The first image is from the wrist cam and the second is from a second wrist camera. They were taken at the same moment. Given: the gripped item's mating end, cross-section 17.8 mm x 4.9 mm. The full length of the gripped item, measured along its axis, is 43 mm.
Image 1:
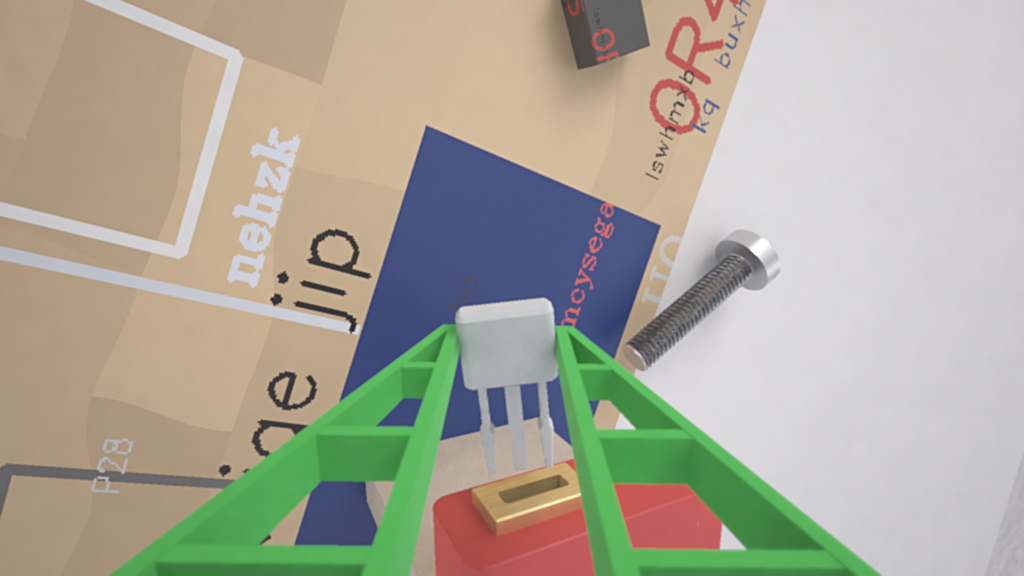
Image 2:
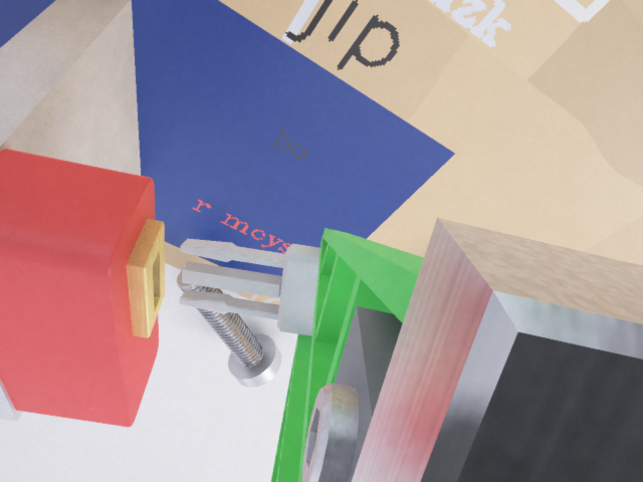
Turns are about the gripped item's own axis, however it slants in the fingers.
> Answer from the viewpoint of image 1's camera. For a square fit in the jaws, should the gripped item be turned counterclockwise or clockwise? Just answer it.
Clockwise
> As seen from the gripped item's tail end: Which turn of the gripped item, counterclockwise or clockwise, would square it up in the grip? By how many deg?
Clockwise, 4°
